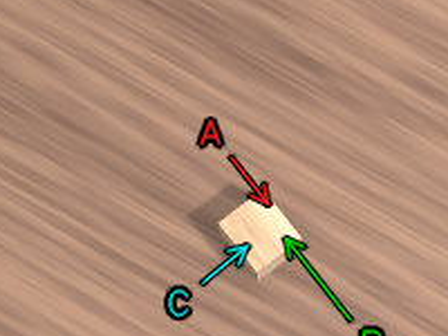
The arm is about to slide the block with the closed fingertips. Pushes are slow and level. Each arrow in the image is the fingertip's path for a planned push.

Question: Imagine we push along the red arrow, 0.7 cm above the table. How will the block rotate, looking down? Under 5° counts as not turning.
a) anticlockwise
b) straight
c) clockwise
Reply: c
